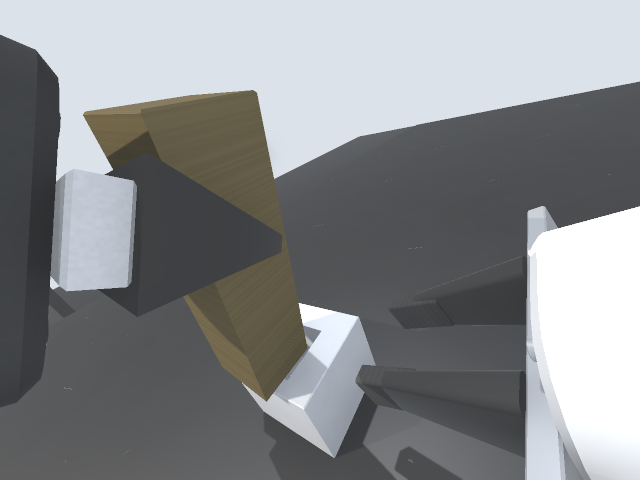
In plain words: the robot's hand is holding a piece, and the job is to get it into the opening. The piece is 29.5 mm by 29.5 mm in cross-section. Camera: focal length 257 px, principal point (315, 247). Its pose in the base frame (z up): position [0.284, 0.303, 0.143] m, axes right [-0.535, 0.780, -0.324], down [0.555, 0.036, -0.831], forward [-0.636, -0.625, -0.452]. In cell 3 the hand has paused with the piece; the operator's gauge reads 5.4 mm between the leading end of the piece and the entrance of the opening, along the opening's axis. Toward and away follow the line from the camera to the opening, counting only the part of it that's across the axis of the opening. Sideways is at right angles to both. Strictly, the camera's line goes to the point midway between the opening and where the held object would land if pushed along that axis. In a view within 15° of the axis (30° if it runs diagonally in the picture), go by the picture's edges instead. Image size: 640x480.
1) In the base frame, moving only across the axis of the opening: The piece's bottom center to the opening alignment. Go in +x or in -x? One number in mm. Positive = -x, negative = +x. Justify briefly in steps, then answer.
Move right ≈ 10.8 mm, along [-0.91, 0.41, 0.00]
Move away from the camera ≈ 5.3 mm, along [-0.41, -0.91, 0.00]
x: 10.8 × -0.91 + 5.3 × -0.41 = -12.0 mm
Answer: 12.0
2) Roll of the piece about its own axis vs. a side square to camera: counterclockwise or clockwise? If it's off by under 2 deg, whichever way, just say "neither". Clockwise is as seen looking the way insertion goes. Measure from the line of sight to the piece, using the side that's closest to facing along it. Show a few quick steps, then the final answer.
Across its bottom, its midline runs from (244, 382) to (284, 336)
Square to the camera, that would run from (237, 372) to (292, 345)
So it's rolled about 29° counterclockwise
Answer: counterclockwise
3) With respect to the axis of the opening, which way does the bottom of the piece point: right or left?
left
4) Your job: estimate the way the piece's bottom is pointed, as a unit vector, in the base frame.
[0.04, -0.25, -0.97]
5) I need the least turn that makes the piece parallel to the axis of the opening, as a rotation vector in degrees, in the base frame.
[14, 2, 0]
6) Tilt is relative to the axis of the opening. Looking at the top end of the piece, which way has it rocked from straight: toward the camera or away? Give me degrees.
Toward the camera, 12°
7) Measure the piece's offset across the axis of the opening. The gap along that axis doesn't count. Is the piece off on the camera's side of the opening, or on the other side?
the camera's side
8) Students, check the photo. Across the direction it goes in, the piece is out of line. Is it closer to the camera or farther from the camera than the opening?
Closer
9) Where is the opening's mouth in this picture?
(284, 345)
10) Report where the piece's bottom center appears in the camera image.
(265, 358)
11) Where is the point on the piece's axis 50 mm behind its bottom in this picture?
(238, 282)
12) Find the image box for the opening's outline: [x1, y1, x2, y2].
[247, 319, 321, 380]
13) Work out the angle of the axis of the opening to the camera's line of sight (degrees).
47 deg
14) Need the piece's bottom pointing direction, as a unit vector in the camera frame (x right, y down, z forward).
[0.10, 0.82, 0.57]
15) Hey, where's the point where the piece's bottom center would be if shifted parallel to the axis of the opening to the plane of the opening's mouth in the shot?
(270, 365)
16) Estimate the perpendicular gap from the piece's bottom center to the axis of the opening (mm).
12.1 mm
